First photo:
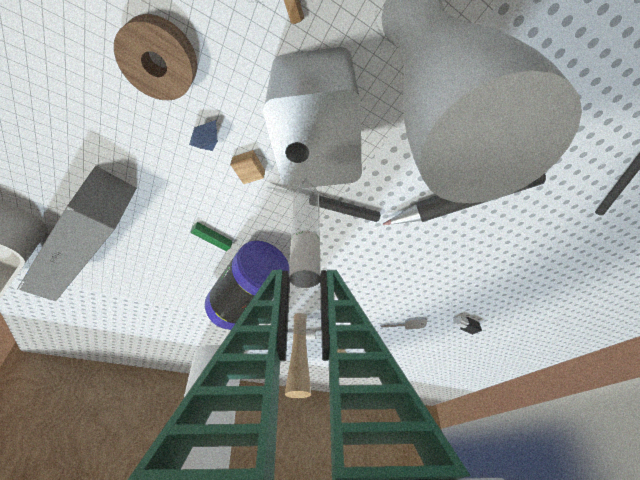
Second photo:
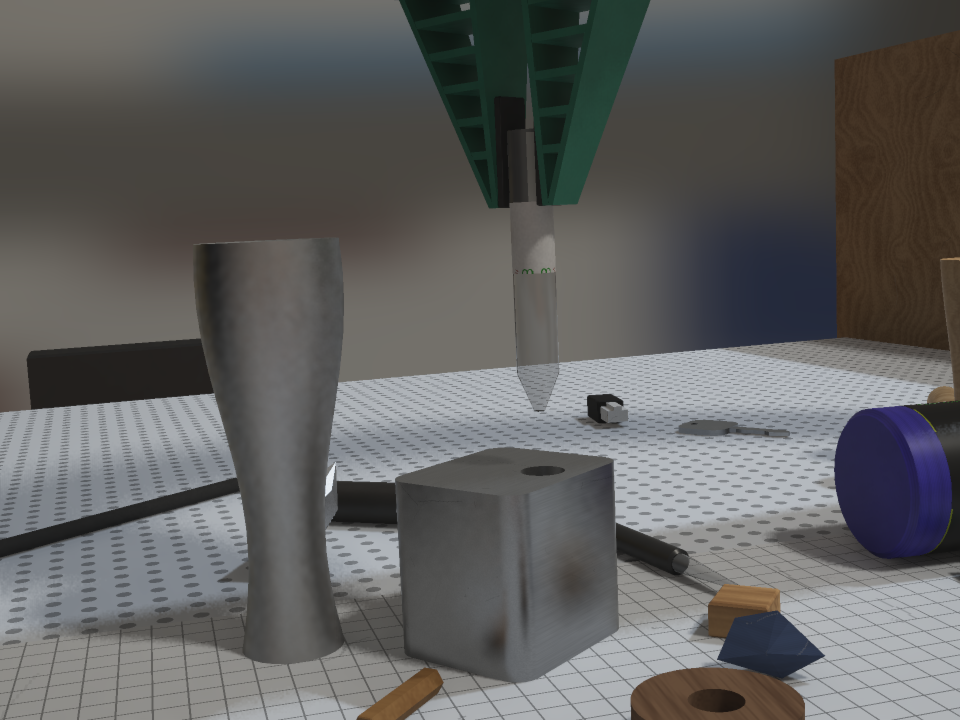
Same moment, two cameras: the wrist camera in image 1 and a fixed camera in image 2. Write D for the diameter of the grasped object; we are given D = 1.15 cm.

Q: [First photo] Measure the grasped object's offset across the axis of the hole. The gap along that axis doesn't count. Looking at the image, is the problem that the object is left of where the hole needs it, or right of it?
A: It's right of it.

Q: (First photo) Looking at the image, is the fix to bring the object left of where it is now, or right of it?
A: The fix is to bring it left.

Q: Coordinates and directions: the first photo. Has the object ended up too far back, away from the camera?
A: Yes

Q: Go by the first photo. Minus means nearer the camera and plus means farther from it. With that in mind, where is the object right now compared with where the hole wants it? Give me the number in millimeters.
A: +5 mm
